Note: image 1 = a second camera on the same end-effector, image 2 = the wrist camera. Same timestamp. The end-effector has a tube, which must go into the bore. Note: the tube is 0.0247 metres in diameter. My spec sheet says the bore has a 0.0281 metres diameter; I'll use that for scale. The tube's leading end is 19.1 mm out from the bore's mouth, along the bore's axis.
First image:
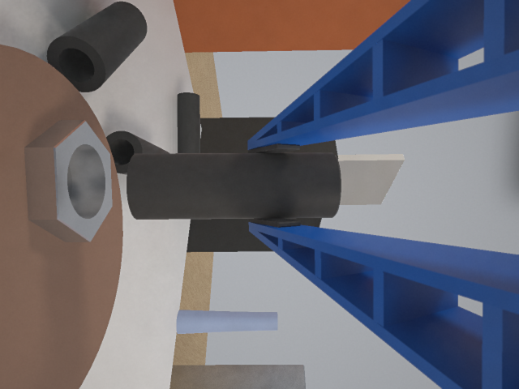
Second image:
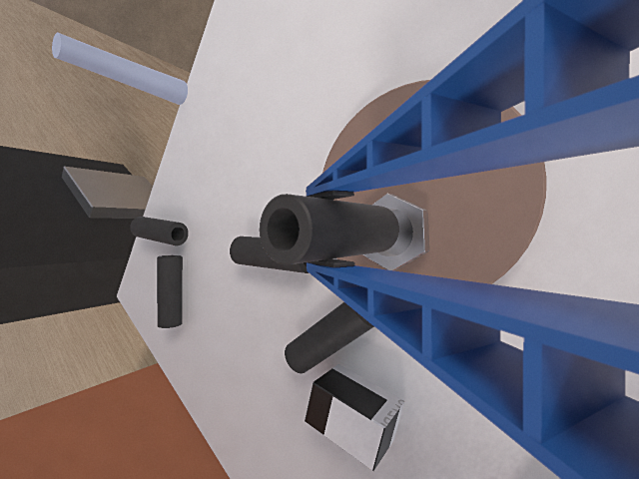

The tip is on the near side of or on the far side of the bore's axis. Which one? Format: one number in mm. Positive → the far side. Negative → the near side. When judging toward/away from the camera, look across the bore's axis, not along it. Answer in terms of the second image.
-0.9
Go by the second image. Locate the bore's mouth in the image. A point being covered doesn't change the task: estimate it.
[389, 232]
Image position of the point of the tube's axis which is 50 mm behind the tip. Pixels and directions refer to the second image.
[322, 229]
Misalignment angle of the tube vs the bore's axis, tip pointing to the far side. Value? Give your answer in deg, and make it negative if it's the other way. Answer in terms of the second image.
-2
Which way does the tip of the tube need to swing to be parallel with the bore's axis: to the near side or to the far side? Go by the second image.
Far side
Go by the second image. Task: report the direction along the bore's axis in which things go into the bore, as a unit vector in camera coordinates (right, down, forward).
[0.56, -0.03, 0.83]
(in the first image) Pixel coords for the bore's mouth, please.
[88, 181]
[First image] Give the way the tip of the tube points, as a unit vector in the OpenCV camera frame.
[-1.00, 0.01, -0.03]
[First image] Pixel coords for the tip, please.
[138, 186]
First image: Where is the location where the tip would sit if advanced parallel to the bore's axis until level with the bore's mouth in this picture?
[87, 187]
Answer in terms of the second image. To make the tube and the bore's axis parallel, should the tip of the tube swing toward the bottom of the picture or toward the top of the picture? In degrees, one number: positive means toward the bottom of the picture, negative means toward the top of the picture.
0
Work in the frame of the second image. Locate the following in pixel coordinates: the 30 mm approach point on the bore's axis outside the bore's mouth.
[366, 233]
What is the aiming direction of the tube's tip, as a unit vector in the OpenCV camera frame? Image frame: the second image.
[0.60, -0.02, 0.80]
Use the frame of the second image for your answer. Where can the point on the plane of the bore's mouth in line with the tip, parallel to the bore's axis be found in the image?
[390, 228]
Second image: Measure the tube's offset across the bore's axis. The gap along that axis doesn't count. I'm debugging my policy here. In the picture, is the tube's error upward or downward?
Upward
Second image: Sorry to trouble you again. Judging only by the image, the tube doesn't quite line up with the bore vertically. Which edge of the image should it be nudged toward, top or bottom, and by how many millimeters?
Bottom, 2.1 mm
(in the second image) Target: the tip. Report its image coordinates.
[377, 229]
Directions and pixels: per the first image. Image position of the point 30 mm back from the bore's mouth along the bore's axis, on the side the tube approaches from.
[167, 180]
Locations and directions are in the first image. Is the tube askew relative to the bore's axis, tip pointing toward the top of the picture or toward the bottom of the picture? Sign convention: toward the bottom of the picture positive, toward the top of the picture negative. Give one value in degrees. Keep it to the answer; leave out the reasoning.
0
